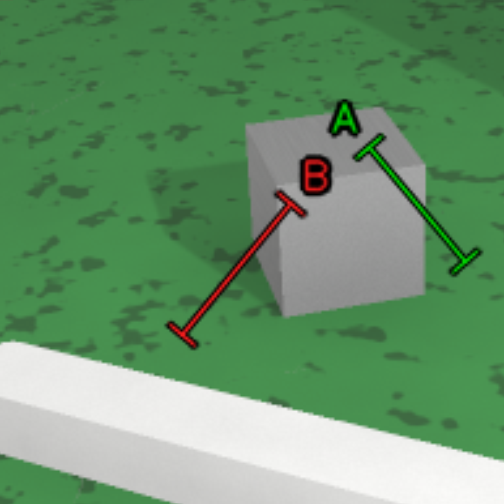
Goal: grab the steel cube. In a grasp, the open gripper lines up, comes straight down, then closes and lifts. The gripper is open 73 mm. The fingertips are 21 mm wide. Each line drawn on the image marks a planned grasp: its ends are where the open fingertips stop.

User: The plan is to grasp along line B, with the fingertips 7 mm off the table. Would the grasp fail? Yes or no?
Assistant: Yes
